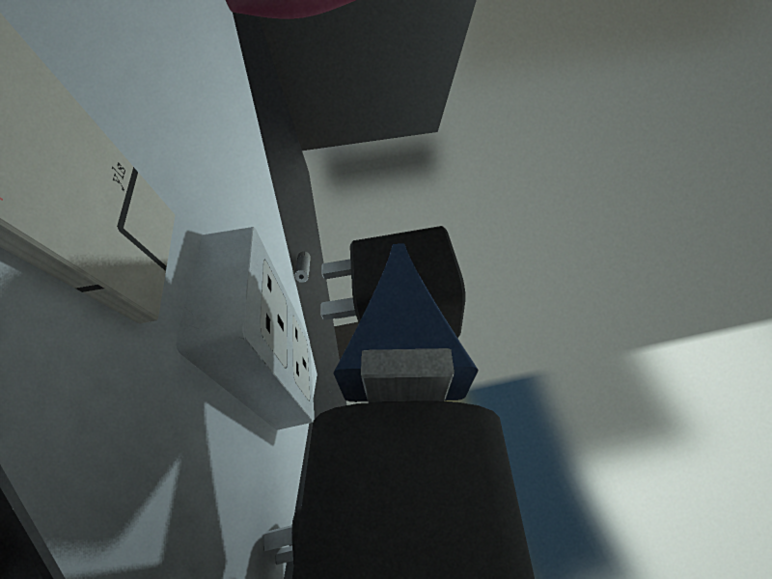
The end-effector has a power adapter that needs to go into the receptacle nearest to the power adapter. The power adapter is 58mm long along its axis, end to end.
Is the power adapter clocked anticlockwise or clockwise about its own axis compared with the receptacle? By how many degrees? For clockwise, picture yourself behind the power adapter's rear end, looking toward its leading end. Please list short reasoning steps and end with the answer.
Across its leading end, its midline runs from (327, 329) to (328, 279)
Matched to the receptacle, that would run from (327, 329) to (328, 279)
So it's rolled about 0°
So: 0°
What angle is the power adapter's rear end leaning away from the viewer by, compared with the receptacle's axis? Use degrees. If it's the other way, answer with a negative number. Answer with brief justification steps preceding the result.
Leading end at (328, 302)
50 mm back along its center line: (435, 285)
If it were straight, that would be at (432, 283)
The difference has a component of 3.3 px toward the viewer
At about 0.53 px/mm, that's 3.3 / 0.53 = 6.2 mm
Its rear end leans asin(6.2 / 50) = 7° that way, so its leading end points away from the viewer
So: -7
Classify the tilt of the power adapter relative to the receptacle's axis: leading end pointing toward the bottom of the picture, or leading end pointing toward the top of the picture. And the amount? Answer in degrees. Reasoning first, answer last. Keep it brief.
Leading end at (328, 302)
50 mm back along its center line: (435, 285)
If it were straight, that would be at (432, 283)
The difference has a component of 2.4 px toward the bottom of the picture
At about 2.15 px/mm, that's 2.4 / 2.15 = 1.1 mm
Its rear end leans asin(1.1 / 50) = 1° that way, so its leading end points toward the top of the picture
So: 1° up
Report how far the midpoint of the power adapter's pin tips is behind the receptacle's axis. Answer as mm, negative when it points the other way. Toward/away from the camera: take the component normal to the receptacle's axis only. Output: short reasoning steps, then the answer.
Leading end at (328, 302), receptacle at (275, 314)
Gap along the axis ≈ 25.3 mm
Pushed straight in, it lands at (272, 313)
Its miss has a component of 2.7 px toward the viewer
Scale that way ≈ 0.6 px/mm
Offset = 2.7 / 0.6 = 4.5 mm
So: -4.5
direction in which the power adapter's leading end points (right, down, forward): [-0.99, 0.16, 0.03]
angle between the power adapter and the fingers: 96°
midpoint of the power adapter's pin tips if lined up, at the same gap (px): (329, 304)
